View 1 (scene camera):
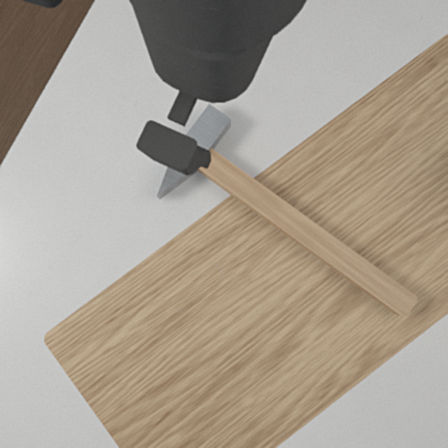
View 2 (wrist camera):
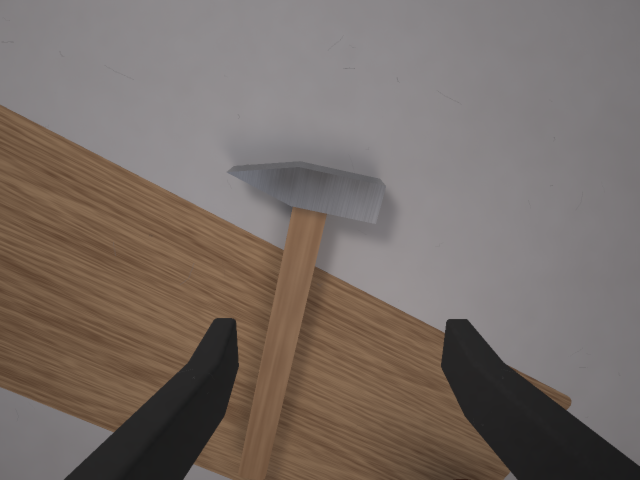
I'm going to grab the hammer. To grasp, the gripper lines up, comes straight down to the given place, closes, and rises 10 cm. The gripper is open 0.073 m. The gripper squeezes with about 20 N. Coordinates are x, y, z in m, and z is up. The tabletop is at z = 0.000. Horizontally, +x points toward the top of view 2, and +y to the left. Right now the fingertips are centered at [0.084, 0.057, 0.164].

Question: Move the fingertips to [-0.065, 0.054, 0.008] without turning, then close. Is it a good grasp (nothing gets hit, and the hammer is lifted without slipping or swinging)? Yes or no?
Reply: No

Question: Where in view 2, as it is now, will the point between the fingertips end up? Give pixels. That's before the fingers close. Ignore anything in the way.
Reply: [330, 394]

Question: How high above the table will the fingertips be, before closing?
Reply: 0.008 m

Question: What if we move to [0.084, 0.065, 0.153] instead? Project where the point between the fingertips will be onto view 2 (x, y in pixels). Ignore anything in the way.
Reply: [317, 328]

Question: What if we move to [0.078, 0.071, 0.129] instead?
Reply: [303, 311]
